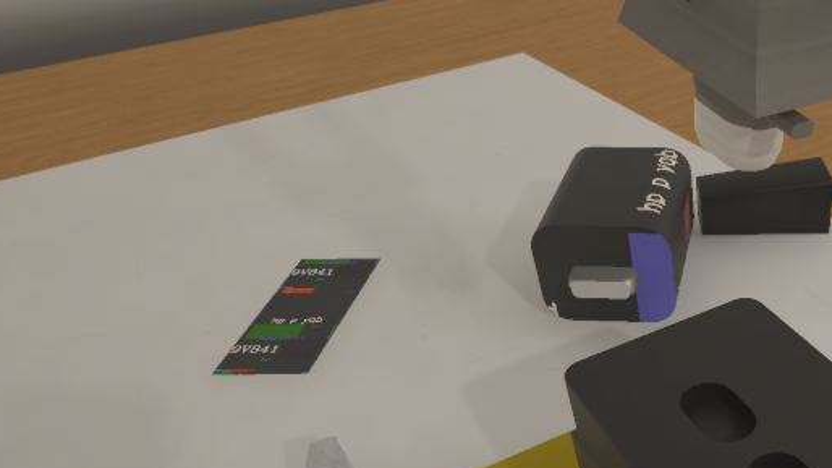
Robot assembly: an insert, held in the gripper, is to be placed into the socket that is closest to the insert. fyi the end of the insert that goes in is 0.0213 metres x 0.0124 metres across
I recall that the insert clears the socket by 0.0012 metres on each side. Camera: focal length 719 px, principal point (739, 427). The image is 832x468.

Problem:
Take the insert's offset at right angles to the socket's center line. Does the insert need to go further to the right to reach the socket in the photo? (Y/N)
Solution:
N
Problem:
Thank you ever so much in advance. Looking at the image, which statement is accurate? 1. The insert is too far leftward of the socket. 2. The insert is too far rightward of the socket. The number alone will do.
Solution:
2
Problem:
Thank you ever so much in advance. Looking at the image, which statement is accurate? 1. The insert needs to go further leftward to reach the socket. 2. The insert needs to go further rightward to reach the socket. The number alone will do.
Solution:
1
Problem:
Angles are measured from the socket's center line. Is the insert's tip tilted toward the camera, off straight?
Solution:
No.
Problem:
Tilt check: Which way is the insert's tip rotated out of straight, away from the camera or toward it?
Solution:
The tip is rotated 3° away from the camera.
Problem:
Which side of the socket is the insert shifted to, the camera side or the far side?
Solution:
The far side, 8.6 mm.
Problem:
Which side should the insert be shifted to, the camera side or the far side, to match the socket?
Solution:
The camera side, 8.6 mm.
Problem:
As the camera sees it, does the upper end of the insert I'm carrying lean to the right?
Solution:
Yes
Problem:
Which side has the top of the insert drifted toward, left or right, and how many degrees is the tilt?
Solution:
Right, 3°
